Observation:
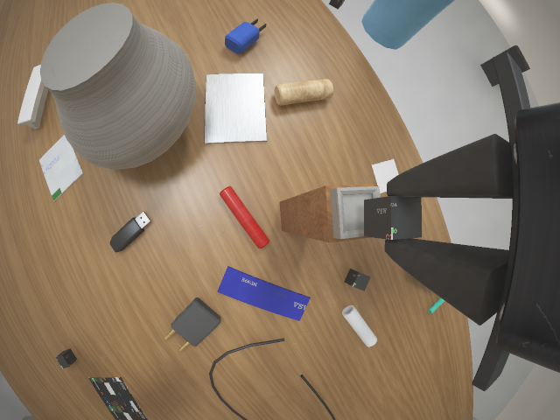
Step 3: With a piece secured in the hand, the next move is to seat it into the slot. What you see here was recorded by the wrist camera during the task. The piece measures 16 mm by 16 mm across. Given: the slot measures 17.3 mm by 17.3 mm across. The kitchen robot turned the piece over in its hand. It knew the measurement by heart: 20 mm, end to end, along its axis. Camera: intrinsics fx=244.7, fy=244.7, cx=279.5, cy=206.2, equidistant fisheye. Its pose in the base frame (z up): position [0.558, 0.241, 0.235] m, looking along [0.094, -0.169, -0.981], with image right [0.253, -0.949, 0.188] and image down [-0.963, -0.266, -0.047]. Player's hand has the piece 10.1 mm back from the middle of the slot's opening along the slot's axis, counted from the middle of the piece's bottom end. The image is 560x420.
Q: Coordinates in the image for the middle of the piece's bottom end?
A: [379, 217]
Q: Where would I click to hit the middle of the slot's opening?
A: [361, 211]
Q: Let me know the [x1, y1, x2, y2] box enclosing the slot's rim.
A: [343, 192, 377, 231]
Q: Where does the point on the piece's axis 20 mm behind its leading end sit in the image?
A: [407, 217]
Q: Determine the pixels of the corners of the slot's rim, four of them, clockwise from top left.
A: [343, 194], [374, 192], [377, 227], [346, 231]
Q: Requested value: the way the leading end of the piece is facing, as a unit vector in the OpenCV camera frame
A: [-0.19, 0.04, 0.98]
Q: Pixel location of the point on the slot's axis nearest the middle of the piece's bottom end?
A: [372, 211]
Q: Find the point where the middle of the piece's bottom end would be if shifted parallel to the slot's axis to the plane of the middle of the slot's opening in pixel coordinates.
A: [367, 218]
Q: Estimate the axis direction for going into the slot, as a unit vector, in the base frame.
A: [0.00, 0.00, -1.00]
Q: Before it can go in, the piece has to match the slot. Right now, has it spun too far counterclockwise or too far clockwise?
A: clockwise
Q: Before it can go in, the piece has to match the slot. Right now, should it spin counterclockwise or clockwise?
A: counterclockwise
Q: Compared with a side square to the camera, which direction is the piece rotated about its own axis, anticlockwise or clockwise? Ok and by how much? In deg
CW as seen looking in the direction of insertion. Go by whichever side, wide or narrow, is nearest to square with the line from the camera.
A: 0 deg
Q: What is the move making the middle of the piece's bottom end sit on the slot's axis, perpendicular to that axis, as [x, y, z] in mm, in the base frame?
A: [2.0, 4.3, 0.0]
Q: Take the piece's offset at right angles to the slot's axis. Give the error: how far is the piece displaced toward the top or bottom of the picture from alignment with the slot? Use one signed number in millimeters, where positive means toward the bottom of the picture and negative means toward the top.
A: +3 mm
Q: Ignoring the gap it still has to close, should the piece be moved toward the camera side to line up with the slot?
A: Yes
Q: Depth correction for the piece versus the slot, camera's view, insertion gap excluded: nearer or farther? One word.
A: nearer
